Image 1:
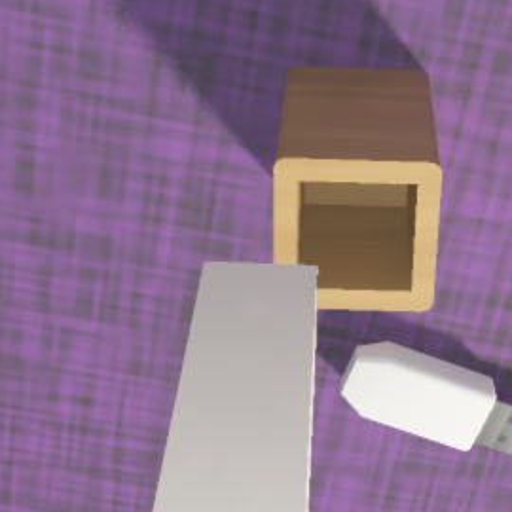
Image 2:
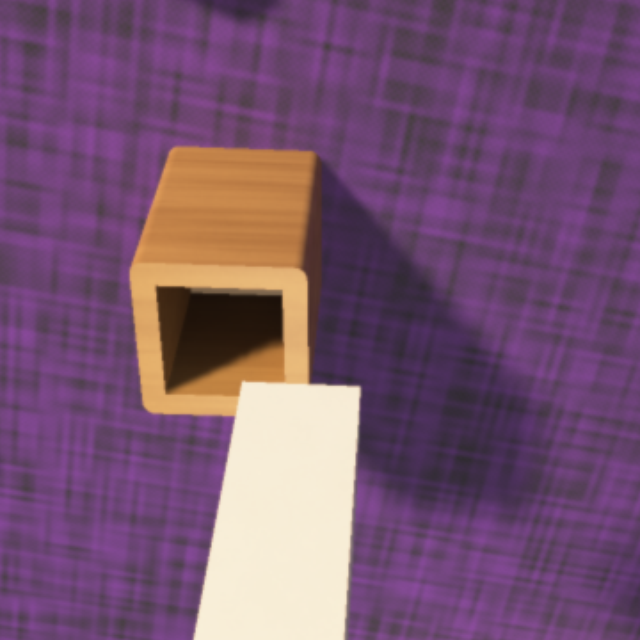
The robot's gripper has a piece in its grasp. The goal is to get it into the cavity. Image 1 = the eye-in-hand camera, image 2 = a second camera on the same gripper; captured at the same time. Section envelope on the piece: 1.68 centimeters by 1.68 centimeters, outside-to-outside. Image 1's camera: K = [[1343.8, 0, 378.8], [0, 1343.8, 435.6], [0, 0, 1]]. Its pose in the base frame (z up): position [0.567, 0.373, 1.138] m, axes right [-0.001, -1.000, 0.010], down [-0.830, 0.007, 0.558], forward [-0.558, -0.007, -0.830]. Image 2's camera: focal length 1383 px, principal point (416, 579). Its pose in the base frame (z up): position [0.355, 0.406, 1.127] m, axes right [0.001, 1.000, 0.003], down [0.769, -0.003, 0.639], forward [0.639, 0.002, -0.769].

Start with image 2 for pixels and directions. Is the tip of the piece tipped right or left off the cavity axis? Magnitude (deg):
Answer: 0°
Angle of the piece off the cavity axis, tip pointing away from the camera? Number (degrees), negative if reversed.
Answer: 0
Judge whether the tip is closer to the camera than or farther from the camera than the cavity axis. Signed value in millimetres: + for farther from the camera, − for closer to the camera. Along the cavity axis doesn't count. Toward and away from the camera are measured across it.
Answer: -3.0
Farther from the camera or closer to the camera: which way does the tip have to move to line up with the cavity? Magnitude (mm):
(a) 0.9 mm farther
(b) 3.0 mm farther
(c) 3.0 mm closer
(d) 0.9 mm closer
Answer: b
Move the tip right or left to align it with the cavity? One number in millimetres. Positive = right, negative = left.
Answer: -14.1
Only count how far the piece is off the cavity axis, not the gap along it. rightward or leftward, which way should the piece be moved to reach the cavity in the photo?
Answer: leftward
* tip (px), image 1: (260, 312)
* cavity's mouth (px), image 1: (355, 237)
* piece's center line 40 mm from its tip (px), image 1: (243, 463)
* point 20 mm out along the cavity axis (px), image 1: (355, 293)
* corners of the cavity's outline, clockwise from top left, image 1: (297, 180), (417, 184), (411, 291), (296, 288)
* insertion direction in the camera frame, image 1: [-0.01, -0.56, 0.83]
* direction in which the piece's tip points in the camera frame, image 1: [-0.02, -0.56, 0.83]
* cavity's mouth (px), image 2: (222, 343)
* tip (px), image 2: (301, 433)
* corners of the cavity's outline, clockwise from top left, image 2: (155, 285), (282, 289), (285, 397), (165, 394)
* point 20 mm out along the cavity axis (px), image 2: (208, 411)
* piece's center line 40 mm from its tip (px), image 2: (280, 612)
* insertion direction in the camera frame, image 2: [0.00, -0.64, 0.77]
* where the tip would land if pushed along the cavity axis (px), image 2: (311, 342)
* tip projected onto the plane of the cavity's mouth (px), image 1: (270, 238)
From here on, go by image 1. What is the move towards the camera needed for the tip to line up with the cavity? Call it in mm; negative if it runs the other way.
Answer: 1.4
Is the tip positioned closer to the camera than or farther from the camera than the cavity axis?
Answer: farther
